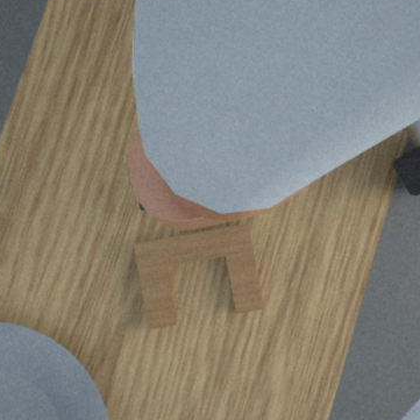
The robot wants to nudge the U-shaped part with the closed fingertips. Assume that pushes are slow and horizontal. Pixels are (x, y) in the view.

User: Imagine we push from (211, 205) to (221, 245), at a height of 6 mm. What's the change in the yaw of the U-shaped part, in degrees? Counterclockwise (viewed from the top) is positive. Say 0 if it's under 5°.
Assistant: -13
